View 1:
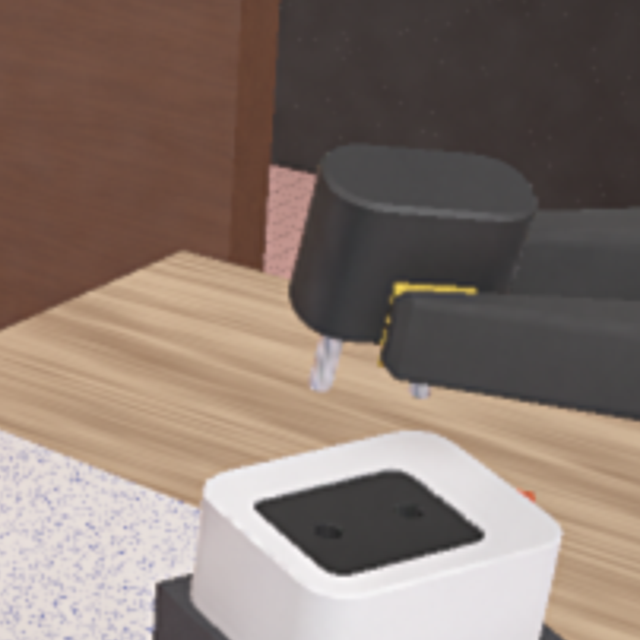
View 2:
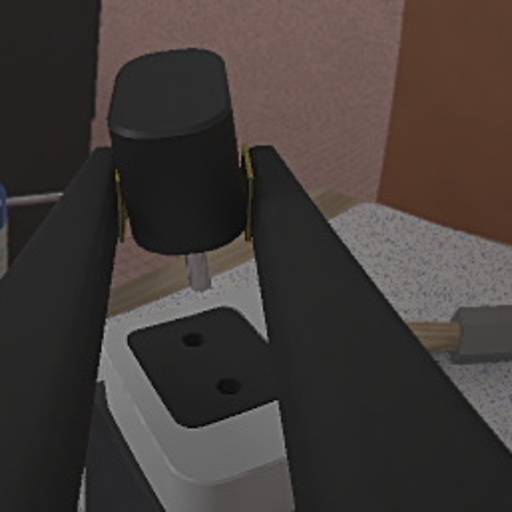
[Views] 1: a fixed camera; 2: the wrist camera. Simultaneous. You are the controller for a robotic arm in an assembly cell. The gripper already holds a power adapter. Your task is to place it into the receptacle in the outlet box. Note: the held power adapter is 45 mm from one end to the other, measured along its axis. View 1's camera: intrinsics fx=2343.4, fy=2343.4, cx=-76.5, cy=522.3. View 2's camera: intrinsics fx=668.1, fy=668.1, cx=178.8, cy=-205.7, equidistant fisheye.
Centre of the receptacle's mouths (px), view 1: [368, 520]
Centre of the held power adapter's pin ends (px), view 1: [369, 390]
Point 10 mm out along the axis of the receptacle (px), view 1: [375, 475]
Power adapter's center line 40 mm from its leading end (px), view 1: [422, 203]
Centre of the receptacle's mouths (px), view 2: [210, 361]
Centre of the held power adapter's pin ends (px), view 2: [200, 259]
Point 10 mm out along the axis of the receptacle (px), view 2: [209, 333]
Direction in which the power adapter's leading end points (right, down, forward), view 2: [0.14, 0.99, 0.01]
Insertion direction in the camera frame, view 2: [0.03, 1.00, -0.06]
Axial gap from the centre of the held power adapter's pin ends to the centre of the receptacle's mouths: 29 mm
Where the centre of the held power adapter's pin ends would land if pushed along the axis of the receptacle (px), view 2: [202, 349]
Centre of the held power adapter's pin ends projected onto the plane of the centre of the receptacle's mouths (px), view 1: [347, 524]
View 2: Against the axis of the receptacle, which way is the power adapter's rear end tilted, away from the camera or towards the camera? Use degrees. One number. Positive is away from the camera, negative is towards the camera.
-4
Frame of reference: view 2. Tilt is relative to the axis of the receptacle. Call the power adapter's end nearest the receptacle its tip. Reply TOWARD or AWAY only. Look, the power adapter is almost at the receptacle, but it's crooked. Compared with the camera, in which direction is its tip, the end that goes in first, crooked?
AWAY
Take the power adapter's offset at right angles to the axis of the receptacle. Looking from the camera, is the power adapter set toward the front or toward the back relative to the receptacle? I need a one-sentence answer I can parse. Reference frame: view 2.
It is set toward the back.
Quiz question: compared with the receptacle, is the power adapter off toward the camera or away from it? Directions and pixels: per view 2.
Away from it
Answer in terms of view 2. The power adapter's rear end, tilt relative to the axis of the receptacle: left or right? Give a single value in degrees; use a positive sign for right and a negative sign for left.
-6
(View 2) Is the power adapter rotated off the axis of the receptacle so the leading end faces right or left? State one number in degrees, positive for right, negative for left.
6
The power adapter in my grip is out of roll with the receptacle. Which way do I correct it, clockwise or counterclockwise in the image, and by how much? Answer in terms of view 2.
Counterclockwise, by 23°.
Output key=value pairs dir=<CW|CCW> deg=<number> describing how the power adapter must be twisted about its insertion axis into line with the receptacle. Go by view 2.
dir=CCW deg=23
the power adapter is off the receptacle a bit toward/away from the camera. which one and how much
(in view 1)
toward, 3 mm
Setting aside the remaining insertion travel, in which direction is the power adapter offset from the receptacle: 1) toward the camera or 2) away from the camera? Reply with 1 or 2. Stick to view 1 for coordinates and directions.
1
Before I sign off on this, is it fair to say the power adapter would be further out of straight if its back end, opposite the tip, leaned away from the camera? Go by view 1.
No
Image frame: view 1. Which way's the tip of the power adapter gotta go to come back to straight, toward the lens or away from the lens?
Toward
